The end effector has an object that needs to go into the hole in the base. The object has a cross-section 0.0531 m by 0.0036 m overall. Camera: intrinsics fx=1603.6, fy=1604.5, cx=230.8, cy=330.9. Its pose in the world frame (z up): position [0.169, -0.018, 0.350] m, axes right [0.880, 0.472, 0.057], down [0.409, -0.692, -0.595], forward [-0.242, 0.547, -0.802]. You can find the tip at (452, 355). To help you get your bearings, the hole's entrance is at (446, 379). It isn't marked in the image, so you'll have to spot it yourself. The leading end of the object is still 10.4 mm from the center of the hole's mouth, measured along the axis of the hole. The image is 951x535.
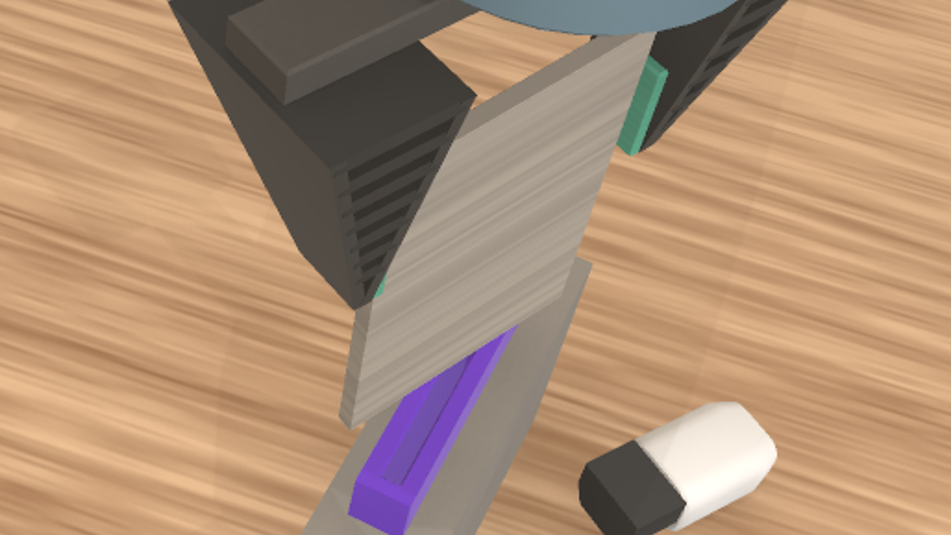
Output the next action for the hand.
Tilt the object's back end 6° away from the camera, pivoting on its tip. Twist it 26° counterclockwise, as seen from its back end. Move the object 1.8 mm away from the camera. Then slide it straight in.
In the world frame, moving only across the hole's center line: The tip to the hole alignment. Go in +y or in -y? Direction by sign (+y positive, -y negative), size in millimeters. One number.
+1.8
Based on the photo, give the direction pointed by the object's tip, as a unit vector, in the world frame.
[-0.01, 0.10, -1.00]
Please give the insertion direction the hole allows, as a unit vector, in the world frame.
[0.00, 0.00, -1.00]
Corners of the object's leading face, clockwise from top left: (338, 417), (548, 284), (560, 296), (349, 431)
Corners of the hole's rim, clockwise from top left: (488, 285), (506, 293), (400, 483), (382, 474)
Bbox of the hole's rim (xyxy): [382, 285, 506, 483]
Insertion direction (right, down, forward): [-0.06, 0.60, 0.80]
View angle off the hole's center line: 36°
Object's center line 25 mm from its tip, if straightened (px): (475, 275)
